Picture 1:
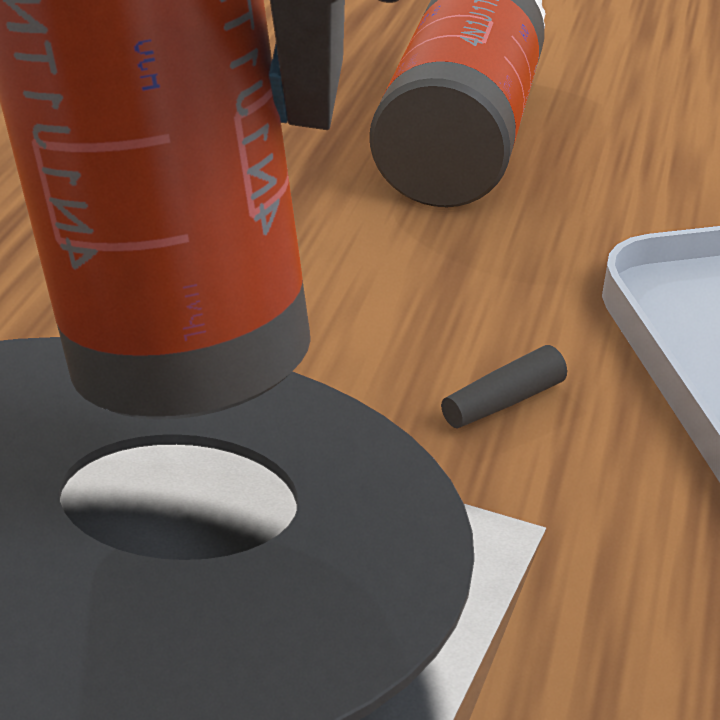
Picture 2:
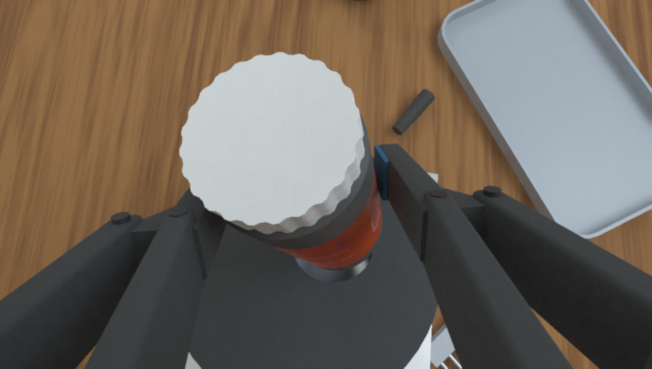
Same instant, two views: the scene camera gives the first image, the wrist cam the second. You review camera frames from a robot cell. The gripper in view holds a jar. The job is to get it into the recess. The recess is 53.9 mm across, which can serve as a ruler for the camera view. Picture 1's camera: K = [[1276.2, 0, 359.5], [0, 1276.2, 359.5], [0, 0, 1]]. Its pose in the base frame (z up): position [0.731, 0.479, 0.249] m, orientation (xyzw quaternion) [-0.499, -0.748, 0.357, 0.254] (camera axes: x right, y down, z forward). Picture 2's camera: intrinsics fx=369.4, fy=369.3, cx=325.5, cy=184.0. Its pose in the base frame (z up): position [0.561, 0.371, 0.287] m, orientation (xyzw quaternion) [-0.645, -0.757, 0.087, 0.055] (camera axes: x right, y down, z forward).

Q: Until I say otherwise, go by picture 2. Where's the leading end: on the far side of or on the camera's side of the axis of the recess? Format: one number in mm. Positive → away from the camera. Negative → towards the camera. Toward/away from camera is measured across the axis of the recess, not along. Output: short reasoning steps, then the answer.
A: Picture 2: leading end at x=336, y=223, recess at x=332, y=240
Picture 1: leading end at x=192, y=358, recess at x=180, y=492
Let g be the gap along the axis, d the offset away from picture 2's camera, and s the offset to the right in picture 2
s ≈ 1.2 mm
In picture 2 it looks 9.4 mm out along the axis: 0.29 g + 0.96 d - 0.01 s = 9.4
In picture 1 it looks 28.8 mm out along the axis: 0.85 g + 0.48 d - 0.21 s = 28.8
Solving: g = 34.5 mm, d = -0.6 mm
So: -0.6

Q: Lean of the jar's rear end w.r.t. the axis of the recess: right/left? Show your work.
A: Leading end at x=336, y=223
50 mm back along its center line: x=318, y=200
If it were straight, that would be at x=340, y=186
The difference has a component of 19.9 px left
At about 2.27 px/mm, that's 19.9 / 2.27 = 8.8 mm
Its rear end leans asin(8.8 / 50) = 10° that way, so its leading end points right
So: left

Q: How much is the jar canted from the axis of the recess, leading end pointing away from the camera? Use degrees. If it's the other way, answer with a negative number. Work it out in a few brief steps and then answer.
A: Leading end at x=336, y=223
50 mm back along its center line: x=318, y=200
If it were straight, that would be at x=340, y=186
The difference has a component of 15.4 px towards the camera
At about 2.08 px/mm, that's 15.4 / 2.08 = 7.4 mm
Its rear end leans asin(7.4 / 50) = 9° that way, so its leading end points away from the camera
So: +9
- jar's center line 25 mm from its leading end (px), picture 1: x=172, y=254
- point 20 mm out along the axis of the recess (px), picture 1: x=185, y=414
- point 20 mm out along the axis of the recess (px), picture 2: x=333, y=230
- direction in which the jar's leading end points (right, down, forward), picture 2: [0.18, 0.30, 0.94]
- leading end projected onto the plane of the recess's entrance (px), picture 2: x=334, y=241
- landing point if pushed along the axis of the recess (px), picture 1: x=184, y=494
